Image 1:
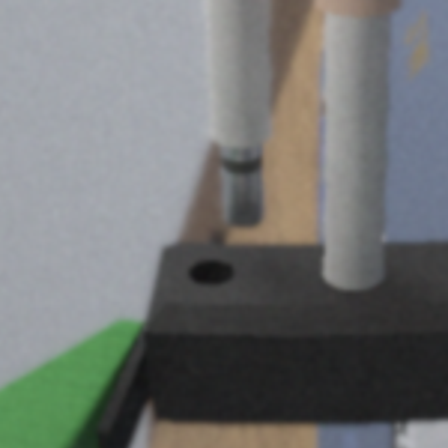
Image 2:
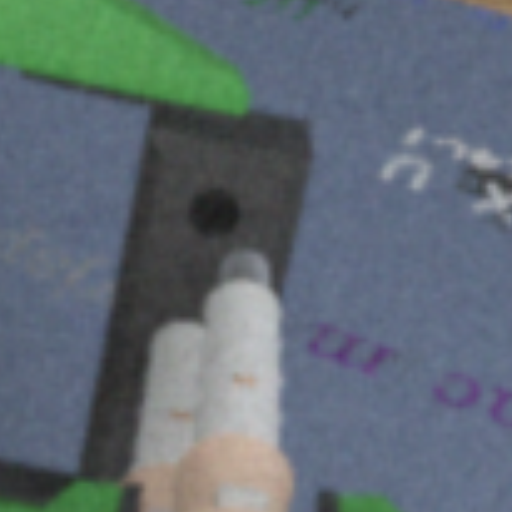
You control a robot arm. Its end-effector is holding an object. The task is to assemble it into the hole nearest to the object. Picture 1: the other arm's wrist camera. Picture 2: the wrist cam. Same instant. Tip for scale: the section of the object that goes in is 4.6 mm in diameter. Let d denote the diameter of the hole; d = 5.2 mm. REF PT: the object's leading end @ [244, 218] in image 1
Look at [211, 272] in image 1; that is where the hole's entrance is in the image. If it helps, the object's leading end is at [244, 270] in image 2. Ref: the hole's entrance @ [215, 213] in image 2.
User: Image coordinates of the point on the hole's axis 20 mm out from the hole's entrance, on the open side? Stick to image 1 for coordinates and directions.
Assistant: [203, 113]
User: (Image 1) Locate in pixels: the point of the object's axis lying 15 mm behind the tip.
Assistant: [240, 99]
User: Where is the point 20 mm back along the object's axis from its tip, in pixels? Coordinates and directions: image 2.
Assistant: [240, 355]
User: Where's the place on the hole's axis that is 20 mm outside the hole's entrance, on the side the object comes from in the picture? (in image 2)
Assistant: [208, 288]
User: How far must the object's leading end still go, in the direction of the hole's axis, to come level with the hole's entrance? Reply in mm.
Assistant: 4.9 mm
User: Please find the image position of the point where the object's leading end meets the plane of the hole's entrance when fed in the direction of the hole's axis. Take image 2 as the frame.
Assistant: [245, 252]
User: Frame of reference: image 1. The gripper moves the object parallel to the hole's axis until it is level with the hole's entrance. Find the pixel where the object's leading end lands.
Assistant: [245, 254]
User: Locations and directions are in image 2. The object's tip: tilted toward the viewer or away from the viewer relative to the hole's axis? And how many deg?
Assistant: 0 degrees
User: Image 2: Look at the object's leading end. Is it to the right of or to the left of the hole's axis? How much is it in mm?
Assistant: 3.2 mm right
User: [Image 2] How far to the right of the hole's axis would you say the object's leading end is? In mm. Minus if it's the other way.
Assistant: 3.2
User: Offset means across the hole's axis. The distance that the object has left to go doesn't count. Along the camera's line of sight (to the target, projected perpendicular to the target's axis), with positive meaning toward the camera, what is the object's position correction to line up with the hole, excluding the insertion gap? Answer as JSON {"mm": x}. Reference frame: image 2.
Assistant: {"mm": 4.1}
